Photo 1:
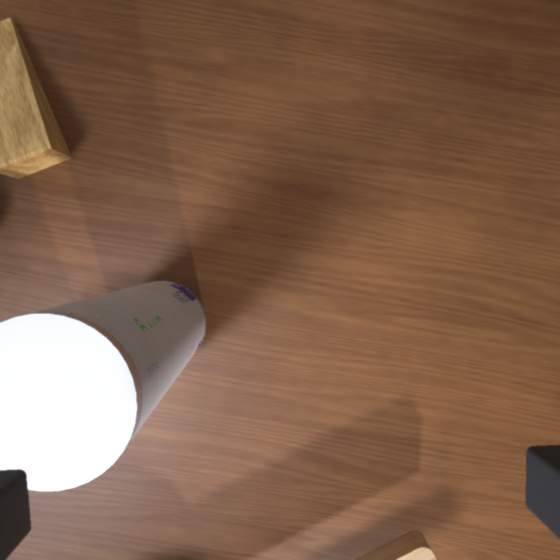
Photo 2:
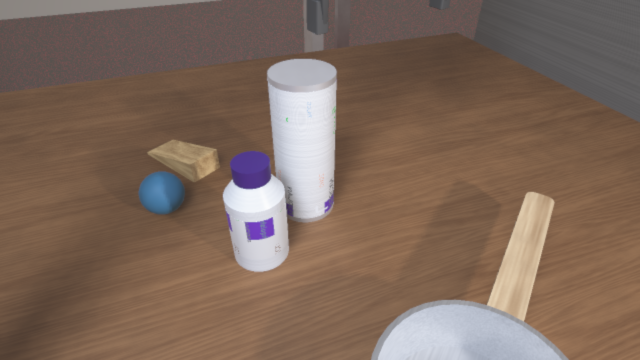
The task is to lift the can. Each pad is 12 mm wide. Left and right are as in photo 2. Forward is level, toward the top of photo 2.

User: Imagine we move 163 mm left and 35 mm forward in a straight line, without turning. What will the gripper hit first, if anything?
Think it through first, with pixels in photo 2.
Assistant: Path of the gripper's tip: (383, 18) to (184, 6)
Height above the table: 165 mm to 165 mm
Nothing is in the way.
Answer: Nothing
